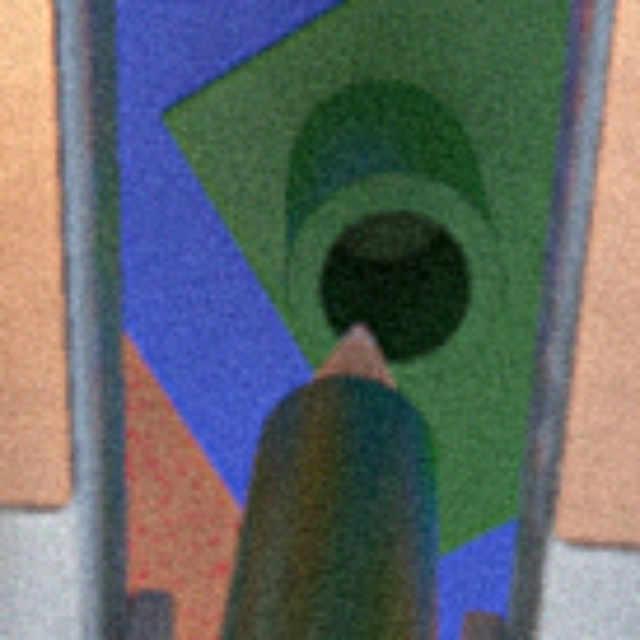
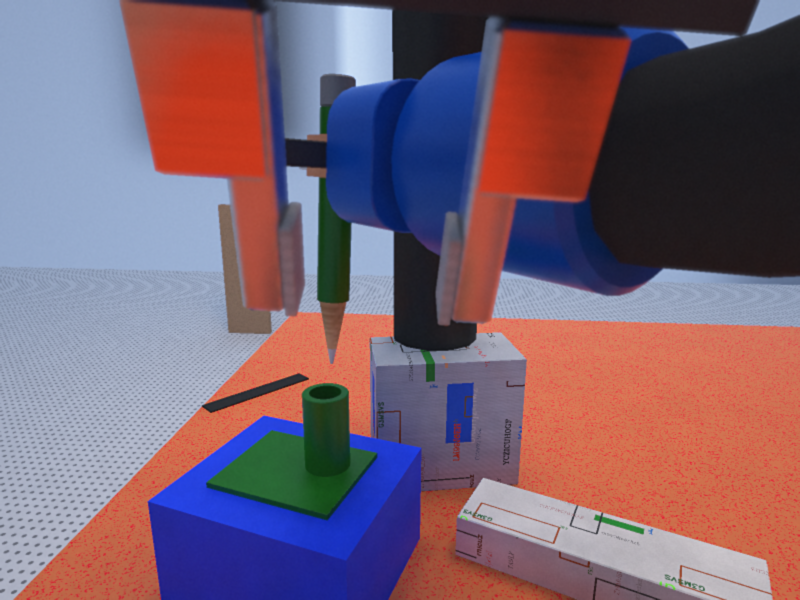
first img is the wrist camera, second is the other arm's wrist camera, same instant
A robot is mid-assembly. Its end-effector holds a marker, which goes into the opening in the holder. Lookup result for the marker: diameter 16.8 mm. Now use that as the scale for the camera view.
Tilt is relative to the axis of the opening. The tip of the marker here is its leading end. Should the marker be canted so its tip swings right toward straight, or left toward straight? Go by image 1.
Left
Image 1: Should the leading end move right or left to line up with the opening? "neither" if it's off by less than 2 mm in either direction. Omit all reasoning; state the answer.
right
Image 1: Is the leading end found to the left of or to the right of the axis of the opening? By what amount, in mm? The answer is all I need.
left, 4.3 mm
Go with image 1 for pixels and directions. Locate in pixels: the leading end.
(359, 334)
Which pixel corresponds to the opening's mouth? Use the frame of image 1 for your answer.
(395, 288)
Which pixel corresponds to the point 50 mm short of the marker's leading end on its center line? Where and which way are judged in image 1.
(340, 533)
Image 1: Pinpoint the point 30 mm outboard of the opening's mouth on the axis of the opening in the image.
(407, 386)
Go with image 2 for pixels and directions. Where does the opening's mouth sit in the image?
(325, 392)
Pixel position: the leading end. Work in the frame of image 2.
(331, 363)
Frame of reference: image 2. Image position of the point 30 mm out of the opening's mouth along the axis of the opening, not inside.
(323, 339)
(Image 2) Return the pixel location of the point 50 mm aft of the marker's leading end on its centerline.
(333, 270)
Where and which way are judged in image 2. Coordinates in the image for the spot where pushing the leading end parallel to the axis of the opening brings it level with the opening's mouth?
(332, 390)
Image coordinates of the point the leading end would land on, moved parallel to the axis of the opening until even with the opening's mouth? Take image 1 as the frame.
(356, 286)
